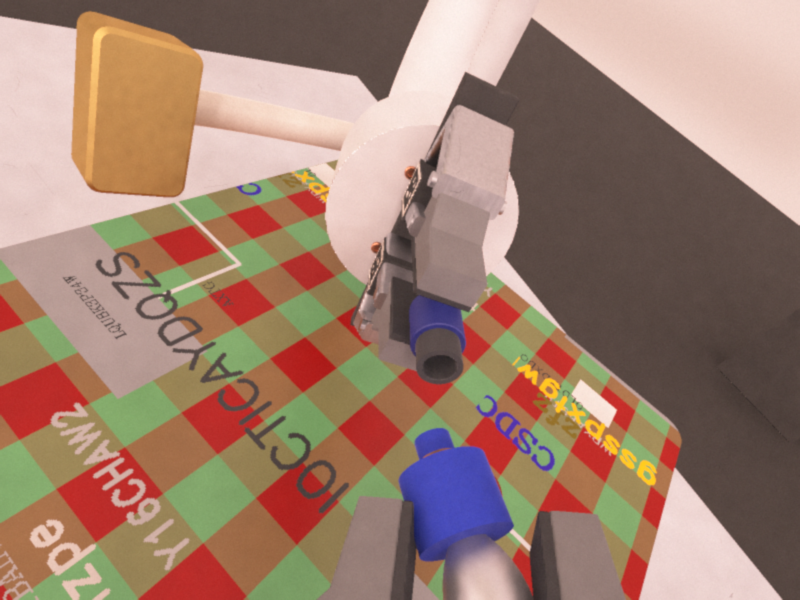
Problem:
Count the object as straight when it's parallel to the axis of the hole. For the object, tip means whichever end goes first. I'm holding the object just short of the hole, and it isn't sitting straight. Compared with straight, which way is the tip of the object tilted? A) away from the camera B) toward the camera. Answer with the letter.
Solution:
B
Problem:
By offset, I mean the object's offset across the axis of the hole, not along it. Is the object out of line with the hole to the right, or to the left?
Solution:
left
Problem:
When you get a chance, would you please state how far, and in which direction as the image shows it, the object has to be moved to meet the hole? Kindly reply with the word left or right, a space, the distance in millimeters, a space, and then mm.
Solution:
right 3.2 mm
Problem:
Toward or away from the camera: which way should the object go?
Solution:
Toward the camera
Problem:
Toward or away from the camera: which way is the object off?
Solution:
Away from the camera
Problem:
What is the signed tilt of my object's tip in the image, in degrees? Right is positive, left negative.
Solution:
-15°
